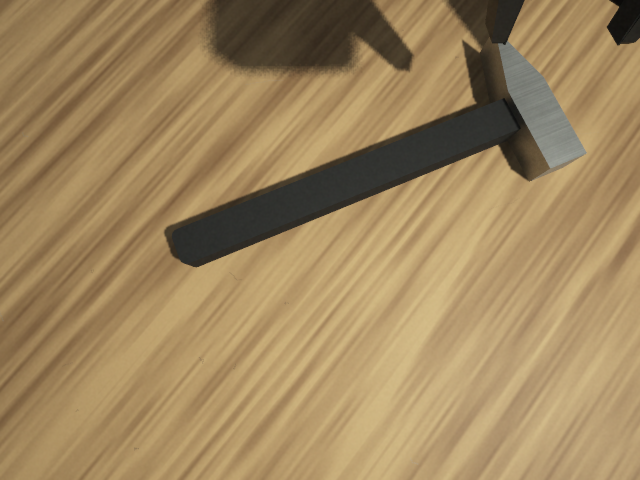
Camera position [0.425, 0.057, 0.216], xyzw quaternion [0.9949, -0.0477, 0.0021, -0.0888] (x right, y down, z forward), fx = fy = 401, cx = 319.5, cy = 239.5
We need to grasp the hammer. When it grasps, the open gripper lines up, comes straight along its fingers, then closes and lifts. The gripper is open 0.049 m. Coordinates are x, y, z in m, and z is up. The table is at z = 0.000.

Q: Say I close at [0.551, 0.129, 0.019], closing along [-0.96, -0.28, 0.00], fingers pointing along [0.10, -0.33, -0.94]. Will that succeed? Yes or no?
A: Yes
